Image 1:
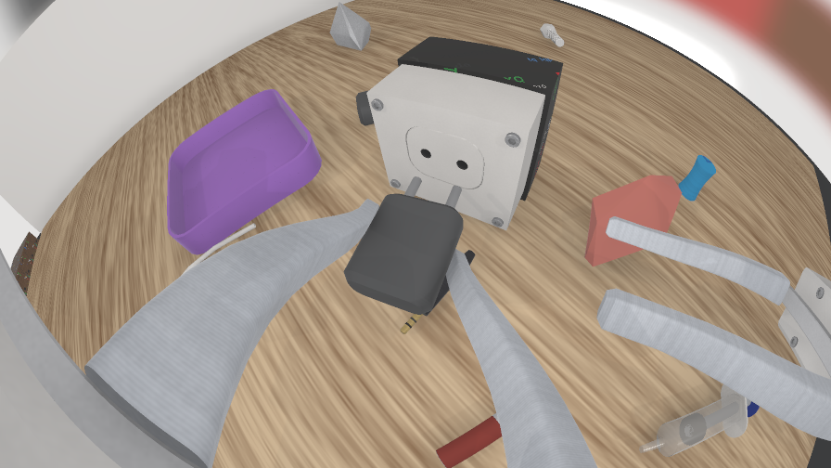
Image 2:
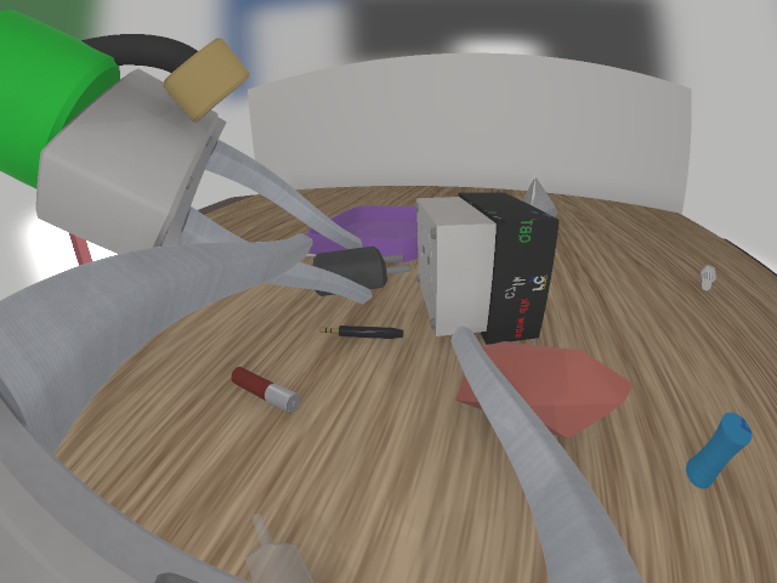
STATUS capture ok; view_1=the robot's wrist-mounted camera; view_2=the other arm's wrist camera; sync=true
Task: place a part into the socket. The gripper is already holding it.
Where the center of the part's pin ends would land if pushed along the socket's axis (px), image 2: (426, 261)
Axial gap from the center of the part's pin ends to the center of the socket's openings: 12.8 mm
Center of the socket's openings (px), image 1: (443, 159)
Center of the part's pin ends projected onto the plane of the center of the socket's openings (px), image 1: (449, 165)
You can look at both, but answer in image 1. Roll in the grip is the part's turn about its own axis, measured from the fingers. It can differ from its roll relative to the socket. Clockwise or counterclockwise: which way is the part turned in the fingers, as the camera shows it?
counterclockwise
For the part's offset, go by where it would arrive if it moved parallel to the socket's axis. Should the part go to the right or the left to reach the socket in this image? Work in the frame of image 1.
The left
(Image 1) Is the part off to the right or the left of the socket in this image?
The right
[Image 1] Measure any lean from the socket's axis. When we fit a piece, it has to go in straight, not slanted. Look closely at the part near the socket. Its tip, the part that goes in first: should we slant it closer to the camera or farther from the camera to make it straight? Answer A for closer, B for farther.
A
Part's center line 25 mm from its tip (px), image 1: (416, 227)
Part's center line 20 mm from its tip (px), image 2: (374, 266)
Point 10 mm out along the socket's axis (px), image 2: (410, 255)
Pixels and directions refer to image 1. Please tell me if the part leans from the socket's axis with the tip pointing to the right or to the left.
Left
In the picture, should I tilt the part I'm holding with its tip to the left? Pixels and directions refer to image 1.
No
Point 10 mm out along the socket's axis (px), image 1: (433, 172)
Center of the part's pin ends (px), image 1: (437, 183)
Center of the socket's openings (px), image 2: (425, 254)
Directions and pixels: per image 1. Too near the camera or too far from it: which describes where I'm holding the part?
Too far from it.
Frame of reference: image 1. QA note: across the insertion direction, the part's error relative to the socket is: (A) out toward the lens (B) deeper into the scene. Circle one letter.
B
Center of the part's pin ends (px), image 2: (406, 262)
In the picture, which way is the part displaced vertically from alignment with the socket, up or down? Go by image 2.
Down
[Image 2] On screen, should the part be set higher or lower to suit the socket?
higher
